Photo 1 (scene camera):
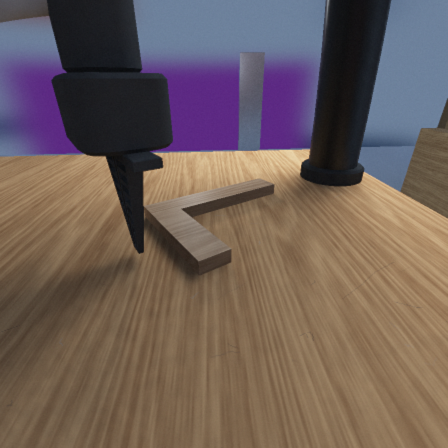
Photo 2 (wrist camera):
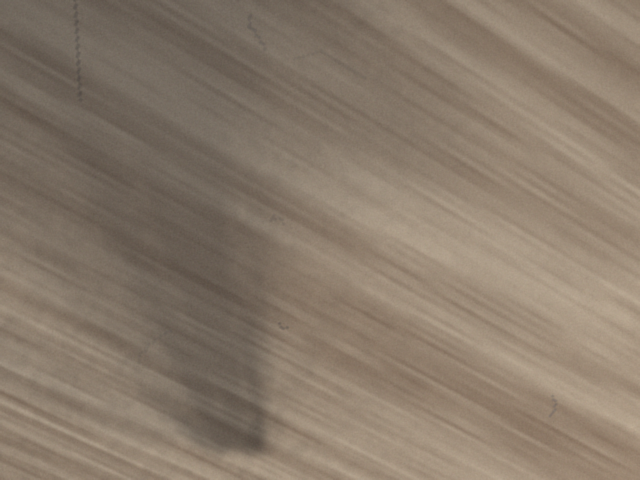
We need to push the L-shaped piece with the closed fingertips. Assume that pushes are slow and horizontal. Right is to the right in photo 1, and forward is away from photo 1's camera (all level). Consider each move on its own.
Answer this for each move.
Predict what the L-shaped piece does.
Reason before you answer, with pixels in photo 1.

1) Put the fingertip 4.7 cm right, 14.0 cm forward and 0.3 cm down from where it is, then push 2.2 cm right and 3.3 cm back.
Center of mass: (207, 210)
Path: (205, 191) to (222, 201)
Looking along the push, its line passes 3.0 cm left of the center of mass.
Pushing on the left turns it clockwise.
Answer: It slides, and turns clockwise by about 15° (seen from above).

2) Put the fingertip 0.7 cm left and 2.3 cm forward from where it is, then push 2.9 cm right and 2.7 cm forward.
Center of mass: (207, 210)
Path: (138, 236) to (175, 222)
The line of the push goes through the center of mass.
That leaves almost no lever to turn it.
Answer: It slides along with almost no turn.

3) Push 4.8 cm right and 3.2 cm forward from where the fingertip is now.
Center of mass: (207, 210)
Path: (138, 249) to (199, 230)
Looking along the push, its line passes 3.5 cm right of the center of mass.
Pushing on the right turns it counterclockwise.
Answer: It slides, and turns counterclockwise by about 10° (seen from above).

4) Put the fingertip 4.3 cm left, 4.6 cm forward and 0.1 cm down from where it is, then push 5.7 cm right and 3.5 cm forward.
Center of mass: (207, 210)
Path: (108, 224) to (172, 209)
Looking along the push, its line passes 2.3 cm left of the center of mass.
Pushing on the left turns it clockwise.
Answer: It slides, and turns clockwise by about 5° (seen from above).

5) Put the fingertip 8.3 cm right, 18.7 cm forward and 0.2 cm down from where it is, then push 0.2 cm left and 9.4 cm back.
Center of mass: (207, 210)
Path: (232, 179) to (233, 205)
Looking along the push, its line passes 2.9 cm left of the center of mass.
Pushing on the left turns it clockwise.
Answer: It slides, and turns clockwise by about 25° (seen from above).

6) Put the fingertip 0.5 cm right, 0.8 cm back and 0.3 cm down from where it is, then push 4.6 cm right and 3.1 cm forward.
Center of mass: (207, 210)
Path: (143, 258) to (202, 237)
Looking along the push, its line passes 4.5 cm right of the center of mass.
Pushing on the right turns it counterclockwise.
Answer: It slides, and turns counterclockwise by about 10° (seen from above).

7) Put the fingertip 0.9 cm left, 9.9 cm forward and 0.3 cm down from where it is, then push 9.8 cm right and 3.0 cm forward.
Center of mass: (207, 210)
Path: (155, 204) to (238, 194)
Looking along the push, its line passes 3.9 cm left of the center of mass.
Pushing on the left turns it clockwise.
Answer: It slides, and turns clockwise by about 10° (seen from above).
